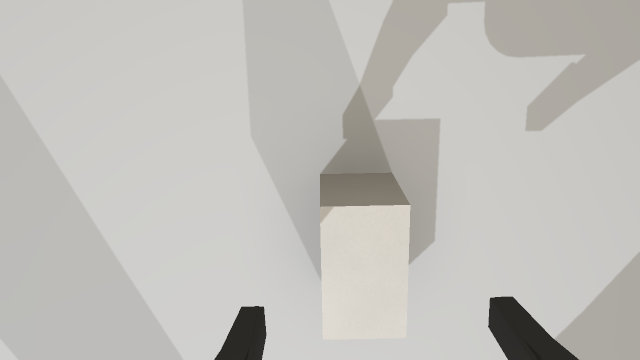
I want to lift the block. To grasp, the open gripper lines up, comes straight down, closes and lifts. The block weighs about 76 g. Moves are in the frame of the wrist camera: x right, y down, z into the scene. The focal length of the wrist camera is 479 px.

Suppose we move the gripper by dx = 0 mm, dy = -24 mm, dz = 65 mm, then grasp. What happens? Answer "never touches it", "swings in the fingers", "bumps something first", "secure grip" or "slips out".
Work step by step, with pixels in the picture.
Open fingertips: (283, 222) and (436, 216)
Their height above the table: 15 mm
Way in: clear.
The fingers overlap it by 31 mm from their tips.
Width at the pads: 32 mm
Once gripped, the pads press on it head-on.
Weight: about 76 g
Center of mass: (359, 250), 11 mm horizontally from the middle of where it's gripped
The pads can hold that.
Answer: secure grip
